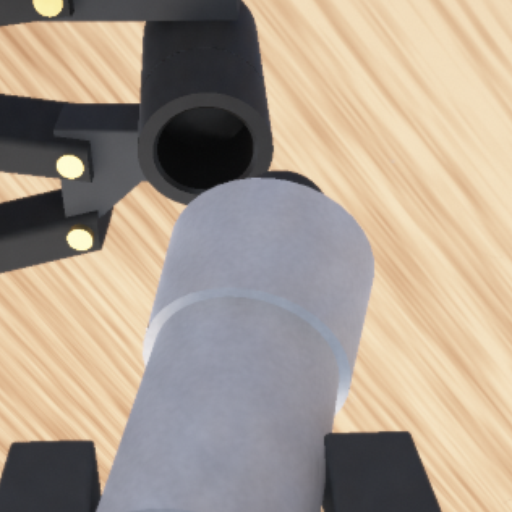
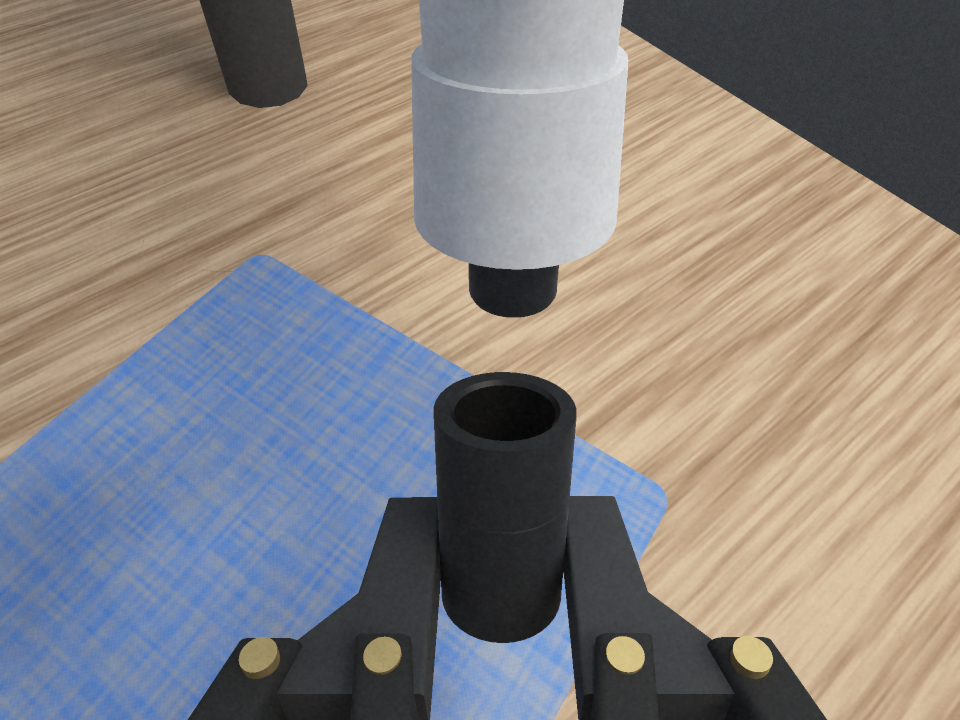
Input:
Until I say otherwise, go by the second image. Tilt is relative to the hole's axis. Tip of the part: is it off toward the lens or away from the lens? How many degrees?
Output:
Away from the lens, 12.6°
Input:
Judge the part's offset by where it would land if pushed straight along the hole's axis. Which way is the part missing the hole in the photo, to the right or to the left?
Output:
It's missing it to the right.
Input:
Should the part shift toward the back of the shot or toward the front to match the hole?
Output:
Toward the front
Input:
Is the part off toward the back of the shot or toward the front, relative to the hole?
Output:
Toward the back
